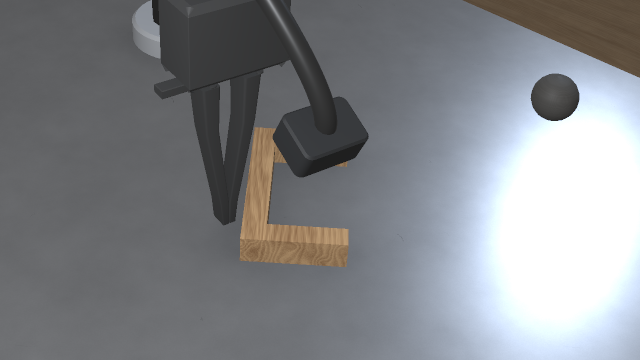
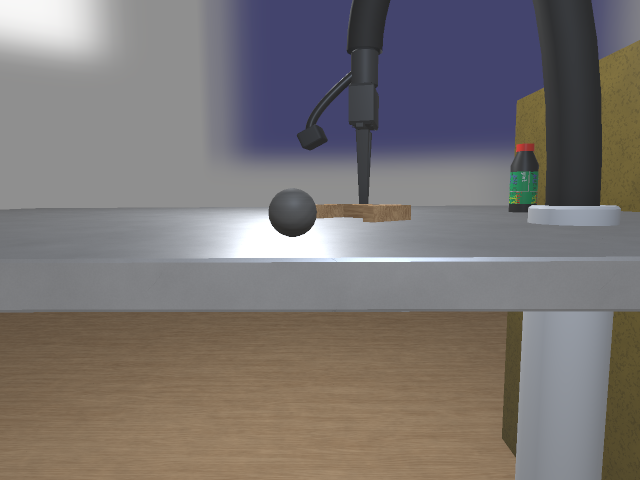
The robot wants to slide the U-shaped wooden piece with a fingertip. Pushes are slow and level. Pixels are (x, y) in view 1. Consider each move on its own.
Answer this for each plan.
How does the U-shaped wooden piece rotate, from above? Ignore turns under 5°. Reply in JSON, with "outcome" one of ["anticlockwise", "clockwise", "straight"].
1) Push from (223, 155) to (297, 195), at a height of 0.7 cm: {"outcome": "clockwise"}
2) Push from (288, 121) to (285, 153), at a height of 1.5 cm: {"outcome": "straight"}
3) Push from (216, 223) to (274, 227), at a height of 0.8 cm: {"outcome": "anticlockwise"}
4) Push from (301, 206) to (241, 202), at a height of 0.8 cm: {"outcome": "clockwise"}
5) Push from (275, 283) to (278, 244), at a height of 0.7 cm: {"outcome": "straight"}
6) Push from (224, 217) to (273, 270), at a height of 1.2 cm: {"outcome": "anticlockwise"}
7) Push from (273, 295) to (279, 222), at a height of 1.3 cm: {"outcome": "straight"}
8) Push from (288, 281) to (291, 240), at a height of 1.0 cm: {"outcome": "straight"}
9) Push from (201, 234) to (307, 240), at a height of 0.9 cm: {"outcome": "anticlockwise"}
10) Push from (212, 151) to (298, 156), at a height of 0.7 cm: {"outcome": "clockwise"}
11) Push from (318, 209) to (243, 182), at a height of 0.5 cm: {"outcome": "straight"}
